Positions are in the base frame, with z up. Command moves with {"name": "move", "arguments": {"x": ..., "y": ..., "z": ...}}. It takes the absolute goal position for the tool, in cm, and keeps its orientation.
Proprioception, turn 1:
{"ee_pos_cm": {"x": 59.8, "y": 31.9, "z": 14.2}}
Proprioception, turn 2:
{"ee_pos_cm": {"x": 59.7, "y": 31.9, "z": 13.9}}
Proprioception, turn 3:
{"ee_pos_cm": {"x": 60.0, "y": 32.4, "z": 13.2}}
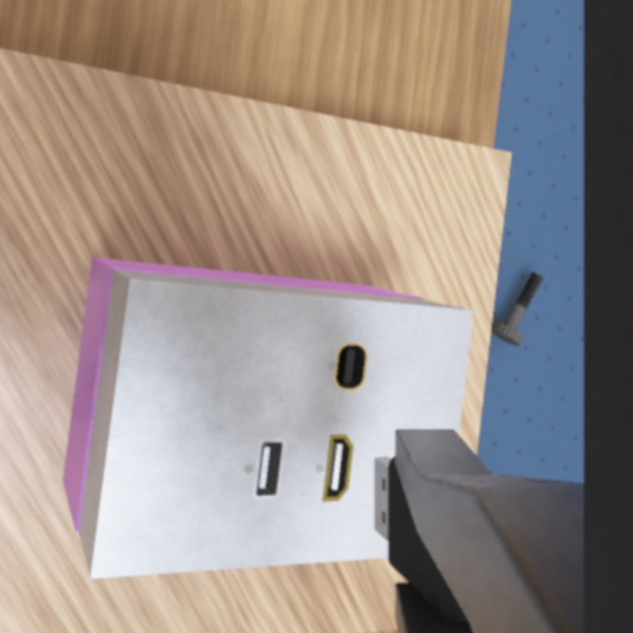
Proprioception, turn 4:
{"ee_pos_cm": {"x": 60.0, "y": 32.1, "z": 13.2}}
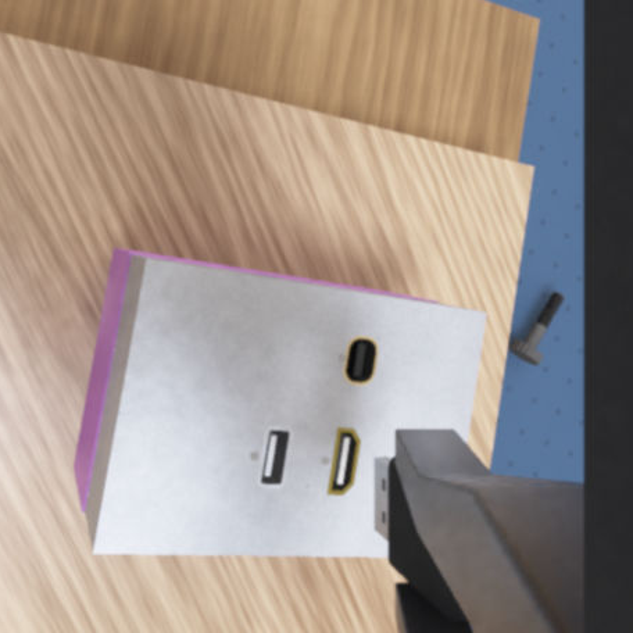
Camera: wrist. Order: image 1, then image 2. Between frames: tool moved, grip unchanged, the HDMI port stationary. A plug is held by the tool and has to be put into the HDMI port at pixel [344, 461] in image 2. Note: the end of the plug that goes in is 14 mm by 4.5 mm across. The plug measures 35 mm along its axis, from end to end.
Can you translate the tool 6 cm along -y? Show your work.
Now at {"x": 60.0, "y": 32.1, "z": 13.2}
Move by {"x": 0.0, "y": -6.0, "z": 0.0}
x: 60.0 + 0.0 = 60.0
y: 32.1 - 6.0 = 26.1
z: 13.2 + 0.0 = 13.2
So: {"name": "move", "arguments": {"x": 60.0, "y": 26.1, "z": 13.2}}

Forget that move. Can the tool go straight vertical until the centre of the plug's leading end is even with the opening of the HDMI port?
{"name": "move", "arguments": {"x": 60.0, "y": 32.1, "z": 9.4}}
